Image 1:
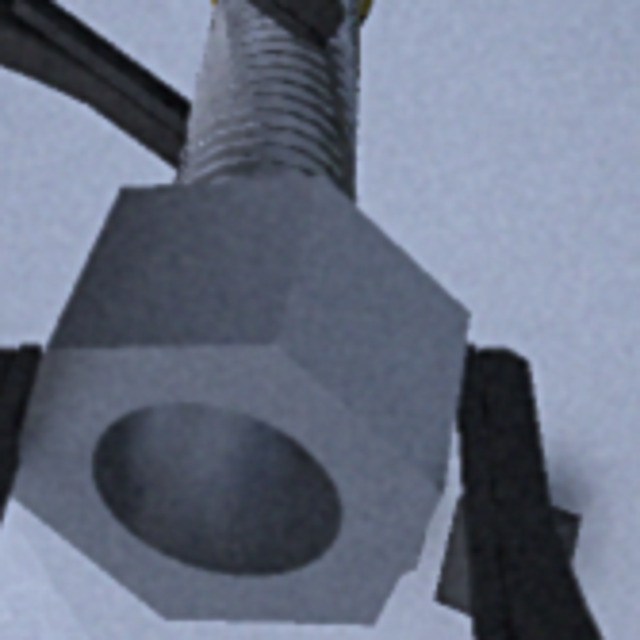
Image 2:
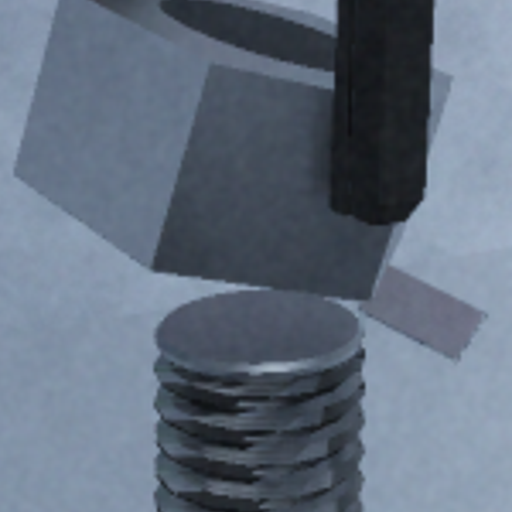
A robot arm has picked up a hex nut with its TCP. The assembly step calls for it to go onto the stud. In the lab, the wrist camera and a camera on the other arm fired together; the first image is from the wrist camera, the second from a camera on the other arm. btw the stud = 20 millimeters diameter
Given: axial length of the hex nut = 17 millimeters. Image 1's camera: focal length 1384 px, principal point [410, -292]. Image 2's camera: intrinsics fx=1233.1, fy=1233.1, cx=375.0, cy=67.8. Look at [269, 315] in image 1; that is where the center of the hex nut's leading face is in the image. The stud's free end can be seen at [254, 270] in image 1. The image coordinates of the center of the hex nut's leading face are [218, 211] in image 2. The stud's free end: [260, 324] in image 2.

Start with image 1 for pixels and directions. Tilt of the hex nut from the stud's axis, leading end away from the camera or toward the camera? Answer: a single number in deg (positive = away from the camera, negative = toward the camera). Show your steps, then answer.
Leading end at [269, 315]
10 mm back along its center line: [239, 414]
If it were straight, that would be at [260, 396]
The difference has a component of 23.2 px away from the camera
At about 10.32 px/mm, that's 23.2 / 10.32 = 2.2 mm
Its tail end leans asin(2.2 / 10) = 13° that way, so its leading end points toward the camera
=> -13
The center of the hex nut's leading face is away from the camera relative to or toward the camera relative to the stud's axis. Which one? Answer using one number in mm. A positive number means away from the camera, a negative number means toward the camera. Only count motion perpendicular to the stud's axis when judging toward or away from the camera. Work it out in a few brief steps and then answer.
Image 1: leading end at [269, 315], stud at [254, 270]
Image 2: leading end at [218, 211], stud at [260, 324]
Let g be the gap along the axis, d the offset away from image 1's camera, and s the offset to the right in image 1
s ≈ 1.9 mm
In image 1 it looks 3.6 mm out along the axis: 0.59 g + 0.81 d - 0.01 s = 3.6
In image 2 it looks 10.0 mm out along the axis: 0.93 g + 0.16 d + 0.33 s = 10.0
Solving: g = 10.6 mm, d = -3.3 mm
=> -3.3
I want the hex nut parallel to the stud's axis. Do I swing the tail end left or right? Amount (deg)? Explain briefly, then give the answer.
Leading end at [269, 315]
10 mm back along its center line: [239, 414]
If it were straight, that would be at [260, 396]
The difference has a component of 19.0 px left
At about 12.13 px/mm, that's 19.0 / 12.13 = 1.6 mm
Its tail end leans asin(1.6 / 10) = 9° that way, so its leading end points right
=> right, 9 deg
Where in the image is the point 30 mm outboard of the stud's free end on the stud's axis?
[221, 519]
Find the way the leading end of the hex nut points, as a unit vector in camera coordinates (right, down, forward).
[0.16, -0.43, 0.89]
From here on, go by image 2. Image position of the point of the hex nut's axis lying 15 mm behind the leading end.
[265, 55]
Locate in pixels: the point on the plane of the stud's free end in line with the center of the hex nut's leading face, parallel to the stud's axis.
[218, 323]
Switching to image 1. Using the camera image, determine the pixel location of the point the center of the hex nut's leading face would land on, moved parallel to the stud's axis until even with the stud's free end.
[277, 242]
